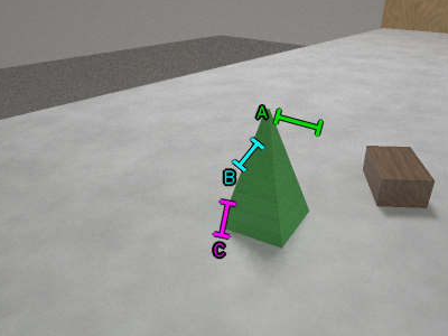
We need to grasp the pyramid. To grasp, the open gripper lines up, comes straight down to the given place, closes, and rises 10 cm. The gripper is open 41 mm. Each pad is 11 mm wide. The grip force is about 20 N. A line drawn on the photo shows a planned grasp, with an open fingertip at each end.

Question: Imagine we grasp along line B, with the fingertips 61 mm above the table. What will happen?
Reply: It's held firmly, and lifts cleanly.
